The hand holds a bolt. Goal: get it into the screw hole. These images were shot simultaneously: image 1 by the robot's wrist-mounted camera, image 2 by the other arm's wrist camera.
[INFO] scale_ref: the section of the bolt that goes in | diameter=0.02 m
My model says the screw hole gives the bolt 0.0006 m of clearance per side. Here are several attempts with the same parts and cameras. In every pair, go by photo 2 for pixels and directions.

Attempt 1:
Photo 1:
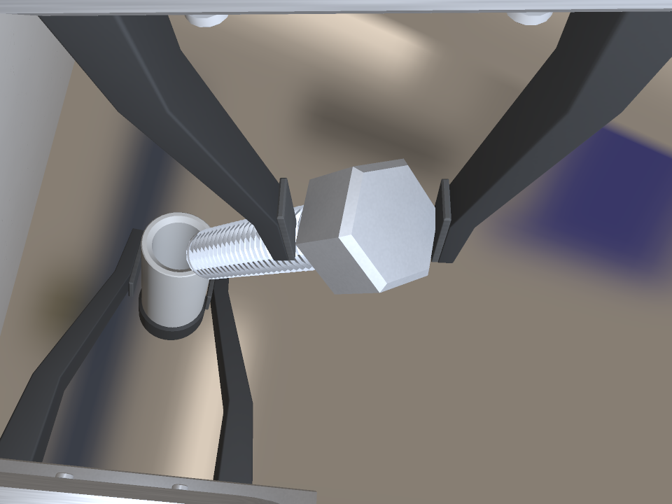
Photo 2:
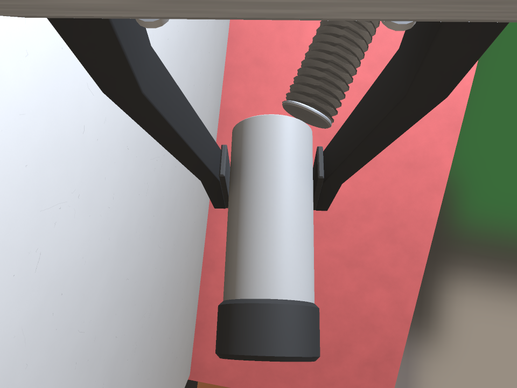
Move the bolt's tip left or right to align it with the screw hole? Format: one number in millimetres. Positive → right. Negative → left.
-12.0

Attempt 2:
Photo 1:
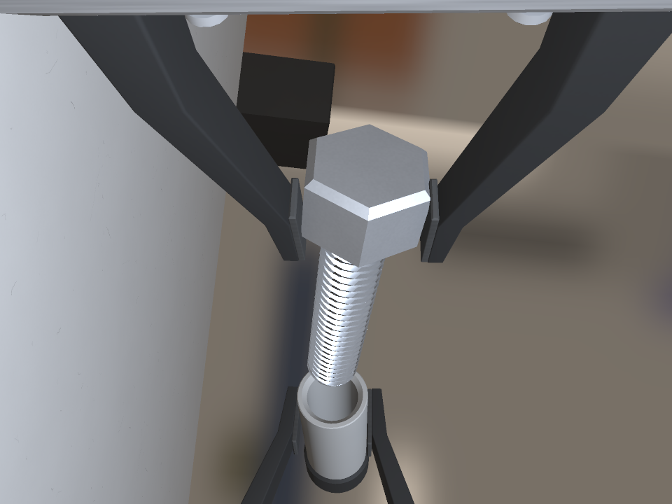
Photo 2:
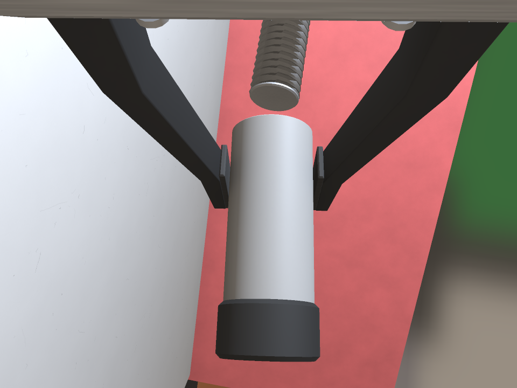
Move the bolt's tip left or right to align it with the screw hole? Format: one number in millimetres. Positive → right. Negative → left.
-0.3

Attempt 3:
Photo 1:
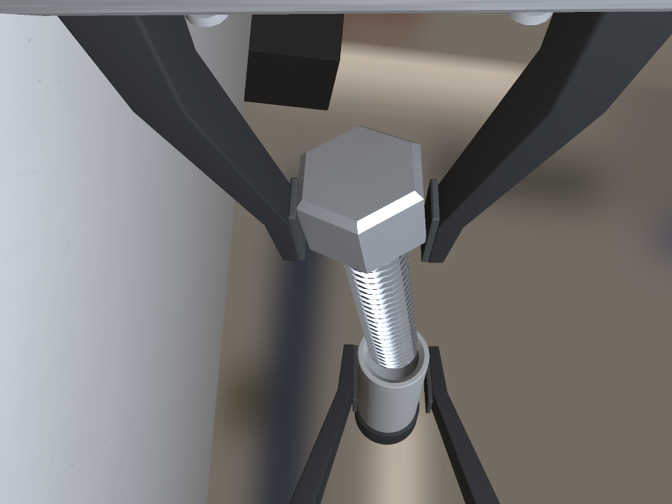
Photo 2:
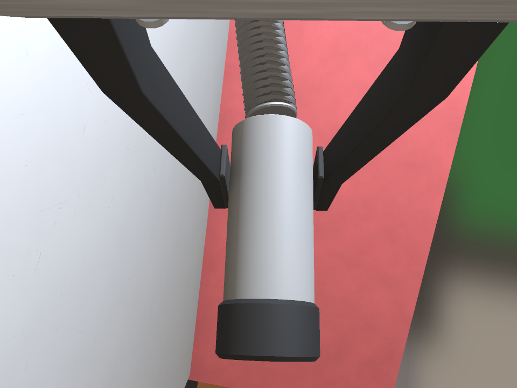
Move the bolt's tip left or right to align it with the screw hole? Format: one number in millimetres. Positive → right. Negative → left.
0.3

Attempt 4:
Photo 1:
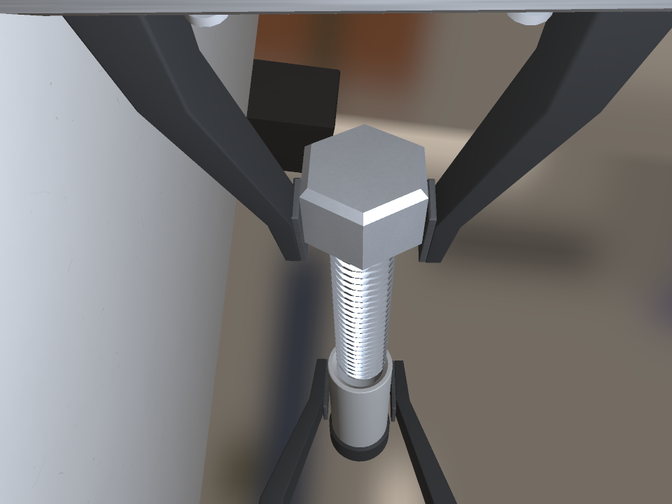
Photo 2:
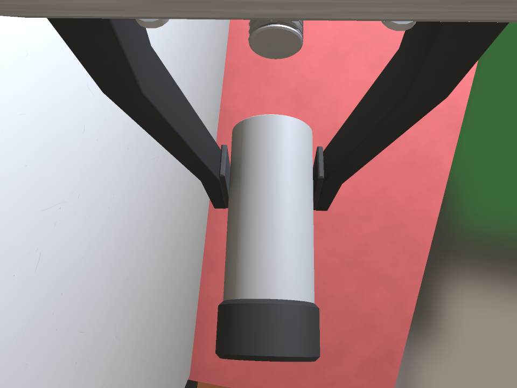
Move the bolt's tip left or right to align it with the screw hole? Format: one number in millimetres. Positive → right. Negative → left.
-0.7
